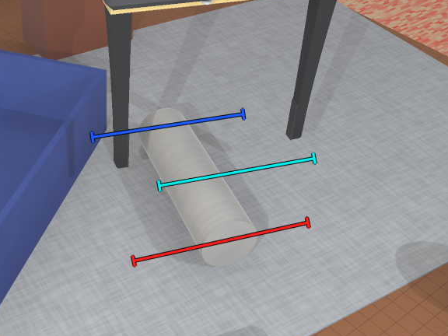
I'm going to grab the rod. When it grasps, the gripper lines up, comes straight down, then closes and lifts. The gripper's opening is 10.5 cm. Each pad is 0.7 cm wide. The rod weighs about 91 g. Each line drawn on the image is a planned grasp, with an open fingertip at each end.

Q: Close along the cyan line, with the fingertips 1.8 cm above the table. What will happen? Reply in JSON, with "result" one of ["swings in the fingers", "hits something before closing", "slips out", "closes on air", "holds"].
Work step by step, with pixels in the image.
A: Open fingertips: (159, 185) and (314, 158)
Way in: clear.
The fingers overlap it by 1.6 cm from their tips.
Width at the pads: 3.2 cm
Once gripped, the pads press on it head-on.
Weight: about 91 g
Center of mass: (192, 181), 0.1 cm horizontally from the middle of where it's gripped
The pads can hold that.
Answer: {"result": "holds"}
